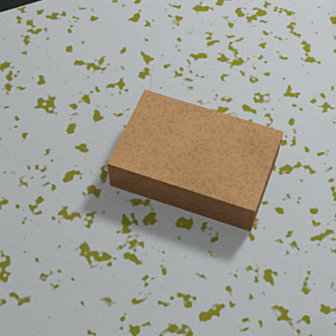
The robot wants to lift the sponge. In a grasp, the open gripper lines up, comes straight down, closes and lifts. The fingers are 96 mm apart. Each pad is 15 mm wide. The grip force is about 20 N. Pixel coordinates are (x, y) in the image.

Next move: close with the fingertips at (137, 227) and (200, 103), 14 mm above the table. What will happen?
It's held firmly, and lifts cleanly.
